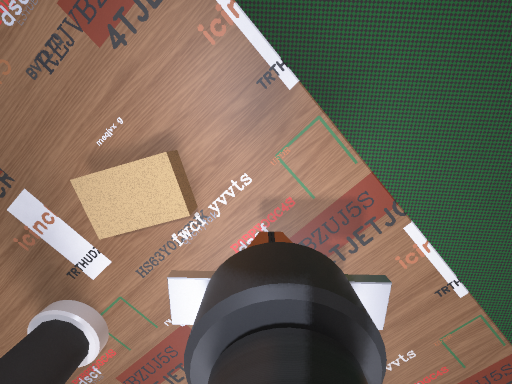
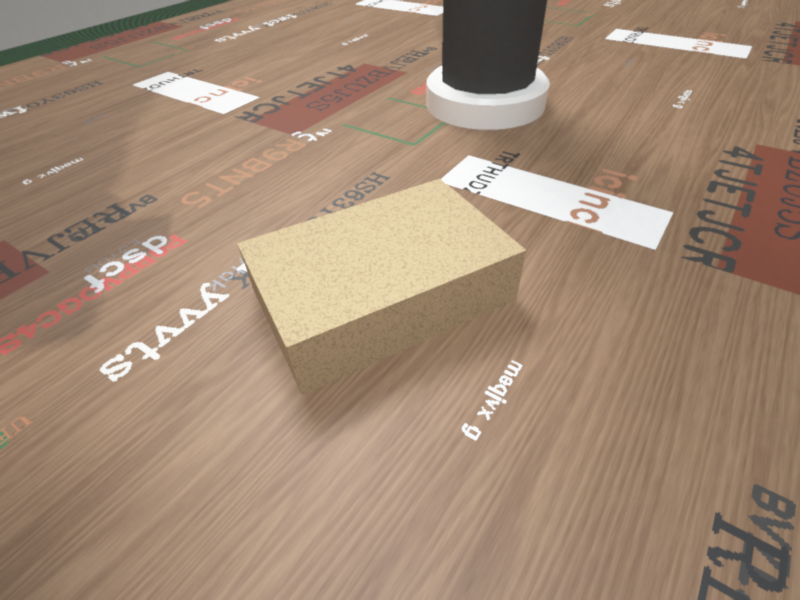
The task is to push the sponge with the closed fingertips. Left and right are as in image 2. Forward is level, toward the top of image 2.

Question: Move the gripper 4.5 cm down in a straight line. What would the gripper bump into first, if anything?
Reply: Nothing
